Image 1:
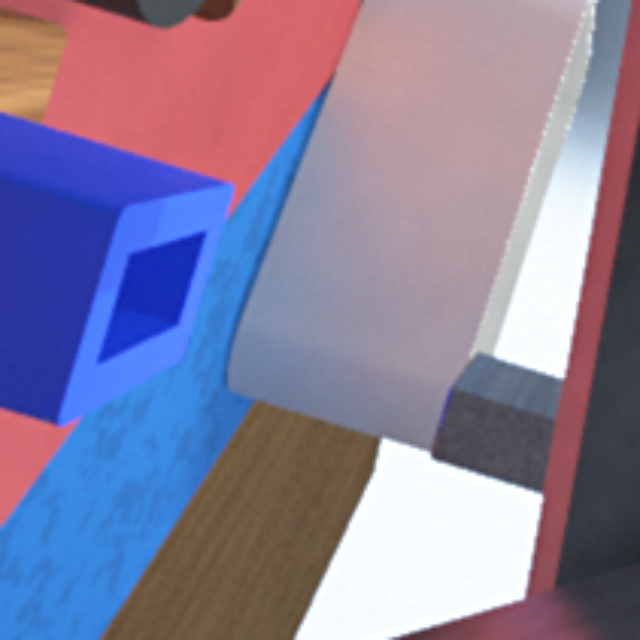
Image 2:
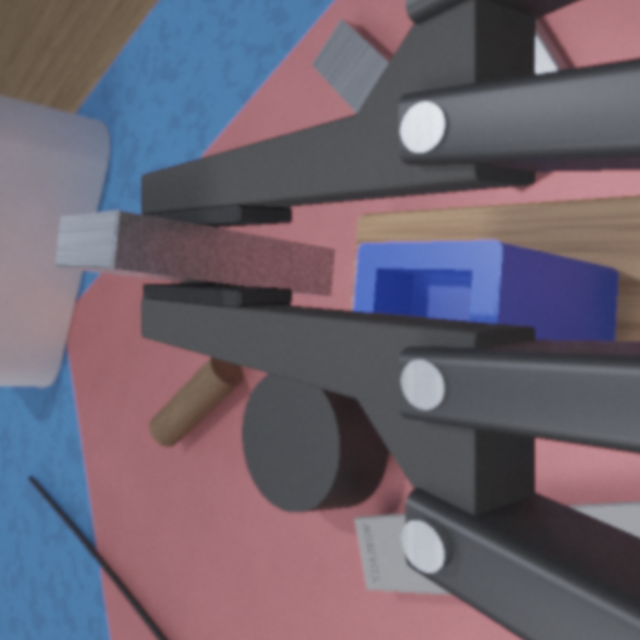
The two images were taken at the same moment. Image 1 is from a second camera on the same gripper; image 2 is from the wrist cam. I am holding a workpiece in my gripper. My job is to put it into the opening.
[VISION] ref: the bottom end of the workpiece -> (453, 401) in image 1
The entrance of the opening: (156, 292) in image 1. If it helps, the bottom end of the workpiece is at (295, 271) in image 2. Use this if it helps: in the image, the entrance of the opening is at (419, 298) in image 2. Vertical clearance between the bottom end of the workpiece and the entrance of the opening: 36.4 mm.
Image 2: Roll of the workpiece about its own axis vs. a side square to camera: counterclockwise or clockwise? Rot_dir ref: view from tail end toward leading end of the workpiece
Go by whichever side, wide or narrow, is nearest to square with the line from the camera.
Counterclockwise
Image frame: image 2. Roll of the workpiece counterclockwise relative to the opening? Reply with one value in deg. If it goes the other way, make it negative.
0
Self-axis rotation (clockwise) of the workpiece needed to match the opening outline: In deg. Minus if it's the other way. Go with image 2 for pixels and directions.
0
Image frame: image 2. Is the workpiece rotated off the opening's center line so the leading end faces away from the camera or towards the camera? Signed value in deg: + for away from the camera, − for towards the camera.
0
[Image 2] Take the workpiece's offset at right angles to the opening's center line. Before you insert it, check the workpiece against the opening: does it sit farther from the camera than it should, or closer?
Closer
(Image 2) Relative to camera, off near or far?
Near
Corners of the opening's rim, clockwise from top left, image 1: (129, 253), (207, 229), (178, 325), (95, 365)
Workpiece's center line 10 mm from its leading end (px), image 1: (536, 427)
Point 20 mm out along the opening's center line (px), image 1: (322, 344)
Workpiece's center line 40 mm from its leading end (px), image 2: (100, 243)
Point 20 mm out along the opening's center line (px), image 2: (353, 288)
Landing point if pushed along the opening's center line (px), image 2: (423, 290)
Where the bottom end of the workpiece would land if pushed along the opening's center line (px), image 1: (149, 306)
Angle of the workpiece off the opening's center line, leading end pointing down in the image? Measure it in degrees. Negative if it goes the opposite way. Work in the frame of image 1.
0
